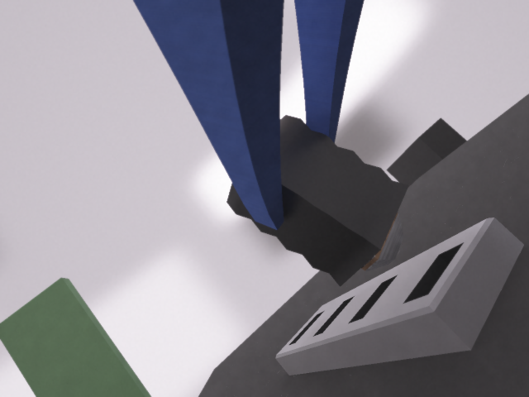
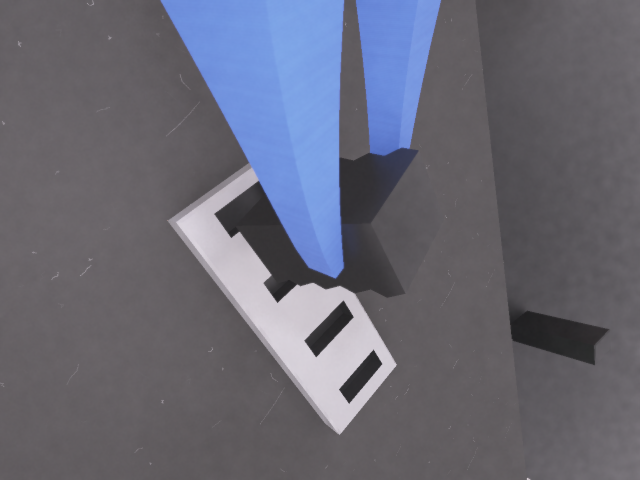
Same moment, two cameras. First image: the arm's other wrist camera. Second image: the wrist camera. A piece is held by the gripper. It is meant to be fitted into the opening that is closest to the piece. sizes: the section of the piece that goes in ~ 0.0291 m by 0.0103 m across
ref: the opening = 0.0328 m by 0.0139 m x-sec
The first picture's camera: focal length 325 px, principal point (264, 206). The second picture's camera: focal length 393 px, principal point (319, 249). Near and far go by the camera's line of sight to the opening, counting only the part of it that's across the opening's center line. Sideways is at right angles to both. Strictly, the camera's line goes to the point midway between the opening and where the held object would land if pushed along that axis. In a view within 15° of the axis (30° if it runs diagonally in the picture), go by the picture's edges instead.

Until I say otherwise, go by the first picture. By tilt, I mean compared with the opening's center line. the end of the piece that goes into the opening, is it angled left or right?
right

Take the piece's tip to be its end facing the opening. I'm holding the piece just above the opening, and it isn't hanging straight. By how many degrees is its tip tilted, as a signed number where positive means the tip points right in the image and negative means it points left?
13°

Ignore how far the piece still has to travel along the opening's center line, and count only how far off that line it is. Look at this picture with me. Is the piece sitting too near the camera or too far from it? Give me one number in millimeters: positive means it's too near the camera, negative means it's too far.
-7.5 mm

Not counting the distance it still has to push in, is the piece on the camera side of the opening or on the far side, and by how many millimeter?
On the far side, 7.5 mm.

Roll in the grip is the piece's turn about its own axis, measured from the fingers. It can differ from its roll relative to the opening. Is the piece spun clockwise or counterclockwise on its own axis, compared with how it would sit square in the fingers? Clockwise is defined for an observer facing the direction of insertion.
counterclockwise

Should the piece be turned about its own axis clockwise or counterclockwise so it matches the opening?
clockwise

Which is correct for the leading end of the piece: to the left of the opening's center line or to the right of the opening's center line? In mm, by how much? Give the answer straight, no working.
4.5 mm left

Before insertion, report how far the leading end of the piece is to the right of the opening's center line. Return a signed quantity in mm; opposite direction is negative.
-4.5
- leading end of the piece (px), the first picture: (396, 250)
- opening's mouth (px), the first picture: (434, 272)
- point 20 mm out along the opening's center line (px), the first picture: (396, 234)
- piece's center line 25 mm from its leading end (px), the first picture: (345, 217)
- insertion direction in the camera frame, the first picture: [0.66, 0.73, -0.20]
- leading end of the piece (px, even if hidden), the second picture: (269, 223)
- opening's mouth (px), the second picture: (249, 205)
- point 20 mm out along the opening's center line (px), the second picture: (268, 206)
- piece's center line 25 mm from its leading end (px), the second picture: (308, 223)
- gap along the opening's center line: 14.0 mm
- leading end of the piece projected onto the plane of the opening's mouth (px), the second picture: (255, 222)
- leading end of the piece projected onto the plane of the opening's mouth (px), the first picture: (421, 275)

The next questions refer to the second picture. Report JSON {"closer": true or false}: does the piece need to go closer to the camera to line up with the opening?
{"closer": true}
